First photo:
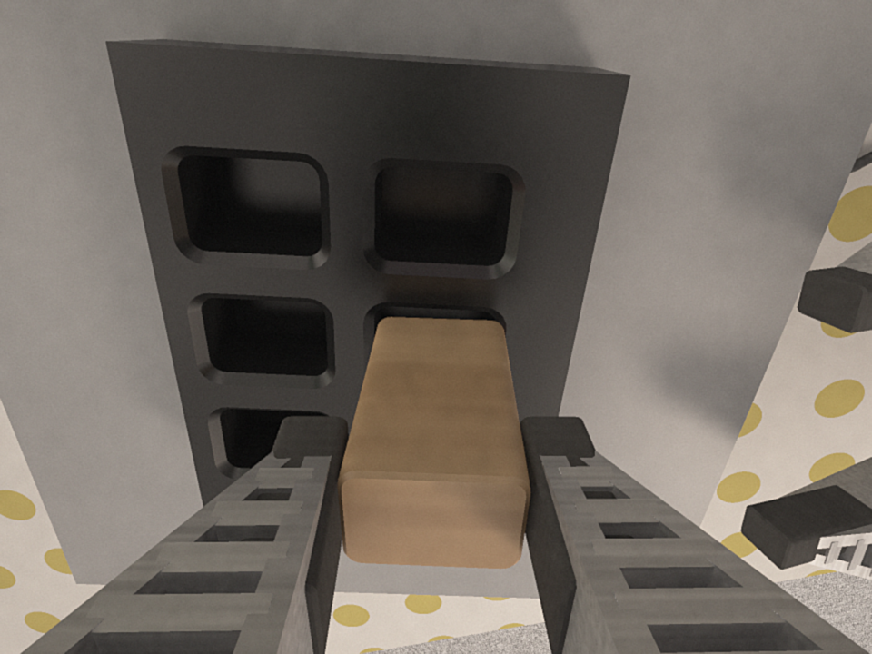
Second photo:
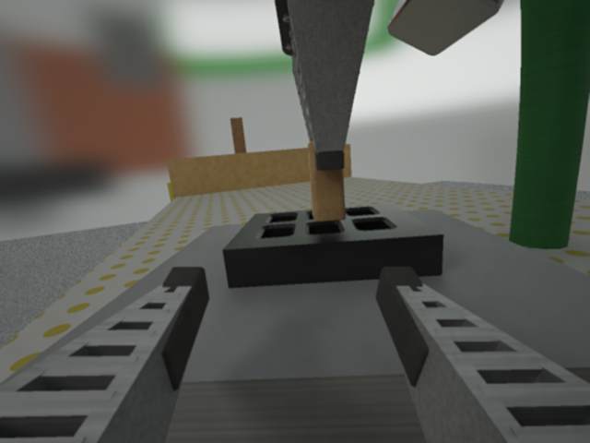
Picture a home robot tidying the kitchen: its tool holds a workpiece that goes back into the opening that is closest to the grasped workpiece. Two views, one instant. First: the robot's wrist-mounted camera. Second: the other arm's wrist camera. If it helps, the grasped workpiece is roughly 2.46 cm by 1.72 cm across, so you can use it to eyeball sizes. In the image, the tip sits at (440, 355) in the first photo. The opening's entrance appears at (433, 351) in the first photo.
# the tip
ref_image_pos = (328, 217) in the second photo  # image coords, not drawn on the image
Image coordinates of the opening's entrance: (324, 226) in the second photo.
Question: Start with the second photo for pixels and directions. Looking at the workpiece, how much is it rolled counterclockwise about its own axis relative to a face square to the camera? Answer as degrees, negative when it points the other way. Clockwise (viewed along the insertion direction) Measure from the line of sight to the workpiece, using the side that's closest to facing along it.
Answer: 5

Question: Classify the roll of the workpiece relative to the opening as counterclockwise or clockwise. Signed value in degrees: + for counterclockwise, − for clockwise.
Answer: 2

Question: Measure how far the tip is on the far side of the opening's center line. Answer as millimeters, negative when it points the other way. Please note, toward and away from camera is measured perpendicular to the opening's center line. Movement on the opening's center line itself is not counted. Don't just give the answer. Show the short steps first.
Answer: The second photo: tip at (328, 217), opening at (324, 226)
The first photo: tip at (440, 355), opening at (433, 351)
Let g be the gap along the axis, d the offset away from the second photo's camera, and s the offset to the right in the second photo
s ≈ 2.9 mm
In the second photo it looks 5.5 mm out along the axis: 0.97 g + 0.26 d = 5.5
In the first photo it looks 1.3 mm across the axis (right is positive): -0.99 d + 0.11 s = 1.3
Solving: g = 5.9 mm, d = -1.0 mm
Answer: -1.0

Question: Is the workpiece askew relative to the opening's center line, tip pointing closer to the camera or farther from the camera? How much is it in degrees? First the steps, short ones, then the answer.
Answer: If it were straight, the workpiece would be seen about 77° from end-on
It's seen about 79° from end-on
Its rear end leans 79 - 77 = 2° farther from the camera, so its tip points closer to the camera
Answer: 2 degrees closer

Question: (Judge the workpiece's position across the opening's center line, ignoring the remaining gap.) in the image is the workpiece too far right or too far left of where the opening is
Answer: too far right

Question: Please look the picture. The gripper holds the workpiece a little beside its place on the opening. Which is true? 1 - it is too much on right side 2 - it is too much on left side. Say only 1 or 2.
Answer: 1
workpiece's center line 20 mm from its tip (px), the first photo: (437, 418)
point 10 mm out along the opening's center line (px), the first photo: (433, 378)
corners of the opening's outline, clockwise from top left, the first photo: (373, 310), (498, 316), (489, 389), (373, 384)
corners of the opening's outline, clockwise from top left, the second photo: (308, 222), (337, 220), (342, 231), (308, 234)
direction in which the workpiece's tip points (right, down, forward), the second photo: [0.09, 0.98, 0.20]
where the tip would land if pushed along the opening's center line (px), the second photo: (328, 227)
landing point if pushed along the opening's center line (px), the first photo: (439, 340)

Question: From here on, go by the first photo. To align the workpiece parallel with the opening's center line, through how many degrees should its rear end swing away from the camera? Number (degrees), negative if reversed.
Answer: 0
